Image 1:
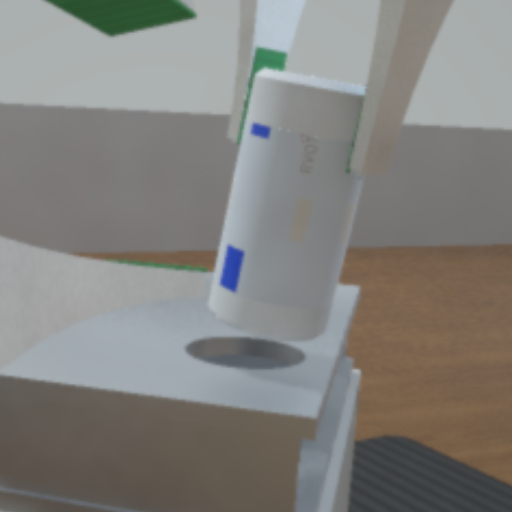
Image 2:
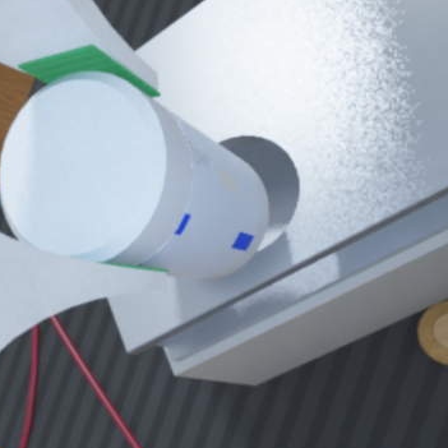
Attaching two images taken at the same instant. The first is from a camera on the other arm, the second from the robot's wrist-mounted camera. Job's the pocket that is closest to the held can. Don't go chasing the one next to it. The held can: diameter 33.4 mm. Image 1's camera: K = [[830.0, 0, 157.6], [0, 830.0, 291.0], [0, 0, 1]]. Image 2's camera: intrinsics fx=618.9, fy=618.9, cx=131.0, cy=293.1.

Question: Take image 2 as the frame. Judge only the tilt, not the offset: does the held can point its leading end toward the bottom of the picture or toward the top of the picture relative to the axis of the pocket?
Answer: Up
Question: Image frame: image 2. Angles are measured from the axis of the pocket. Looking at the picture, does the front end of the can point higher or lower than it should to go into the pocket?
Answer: higher
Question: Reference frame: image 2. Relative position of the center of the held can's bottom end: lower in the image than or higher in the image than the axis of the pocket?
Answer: Lower
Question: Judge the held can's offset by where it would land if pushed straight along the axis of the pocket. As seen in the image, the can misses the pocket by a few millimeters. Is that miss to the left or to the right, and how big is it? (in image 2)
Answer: To the left, 4.2 mm
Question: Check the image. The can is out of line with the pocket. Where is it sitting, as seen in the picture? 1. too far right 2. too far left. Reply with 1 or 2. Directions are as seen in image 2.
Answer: 2
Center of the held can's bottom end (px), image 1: (265, 321)
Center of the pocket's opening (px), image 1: (244, 351)
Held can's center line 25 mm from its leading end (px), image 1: (284, 236)
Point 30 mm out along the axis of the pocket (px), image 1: (251, 250)
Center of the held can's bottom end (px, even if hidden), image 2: (208, 216)
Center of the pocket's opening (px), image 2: (236, 195)
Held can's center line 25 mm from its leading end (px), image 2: (170, 203)
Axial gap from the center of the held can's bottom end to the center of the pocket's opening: 11.3 mm
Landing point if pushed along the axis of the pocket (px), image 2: (223, 227)
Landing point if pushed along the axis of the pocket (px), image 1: (262, 360)
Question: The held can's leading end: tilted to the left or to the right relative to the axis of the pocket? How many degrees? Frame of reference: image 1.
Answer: 8 deg left
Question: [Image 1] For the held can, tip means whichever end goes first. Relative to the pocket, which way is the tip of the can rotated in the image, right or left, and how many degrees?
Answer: Left, 8 degrees
